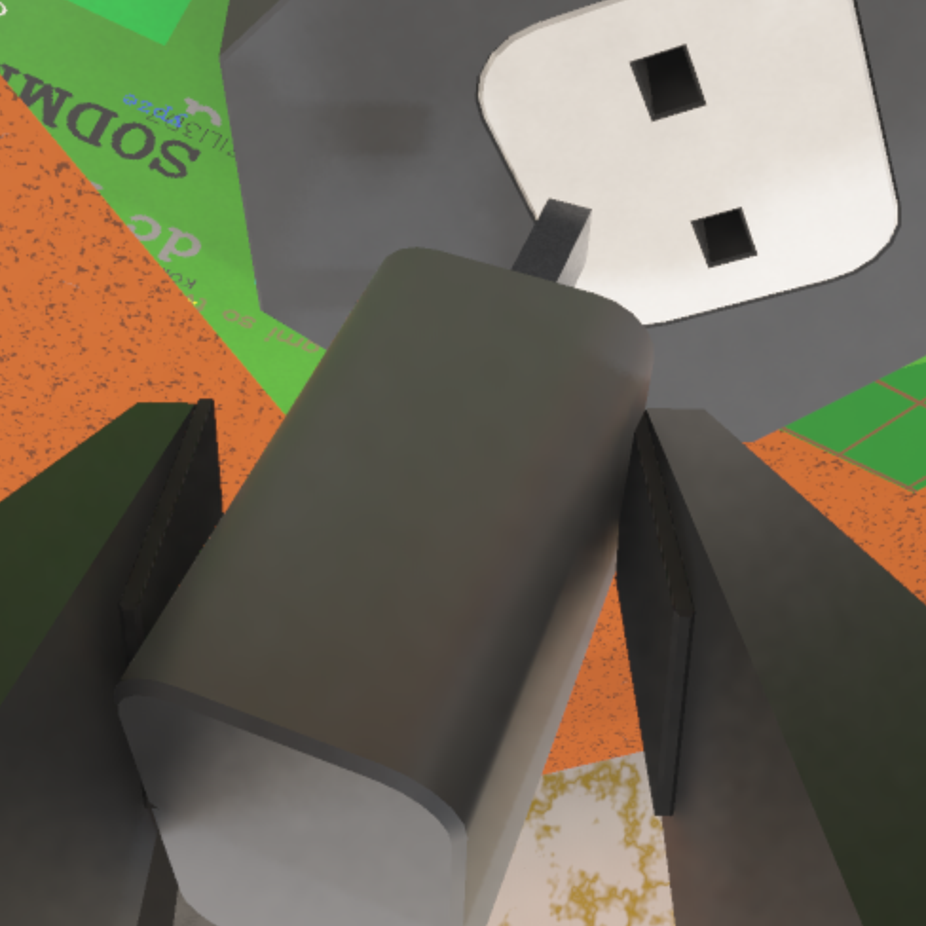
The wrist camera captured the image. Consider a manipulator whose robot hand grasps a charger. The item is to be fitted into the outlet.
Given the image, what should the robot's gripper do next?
Tilt the charger's rear end 20° to the right and 7° away from the viewer, pivoting on its tip. Roll it 23° anticlockwise, as seen from its rear end. Shift the charger 14.8 mm to the right and 2.8 mm toward the viewer. Then slide it straight in.
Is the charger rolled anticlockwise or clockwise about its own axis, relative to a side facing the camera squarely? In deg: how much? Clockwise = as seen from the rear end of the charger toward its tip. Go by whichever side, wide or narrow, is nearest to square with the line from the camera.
14° anticlockwise
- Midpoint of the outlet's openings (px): [698, 165]
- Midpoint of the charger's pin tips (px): [560, 314]
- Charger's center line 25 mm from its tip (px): [466, 512]
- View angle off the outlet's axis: 43°
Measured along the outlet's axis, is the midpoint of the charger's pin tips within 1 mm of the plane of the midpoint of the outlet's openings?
No
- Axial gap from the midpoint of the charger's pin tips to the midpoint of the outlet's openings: 14.8 mm
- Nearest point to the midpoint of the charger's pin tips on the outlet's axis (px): [717, 274]
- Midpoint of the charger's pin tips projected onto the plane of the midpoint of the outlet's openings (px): [553, 206]
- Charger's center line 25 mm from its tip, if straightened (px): [576, 539]
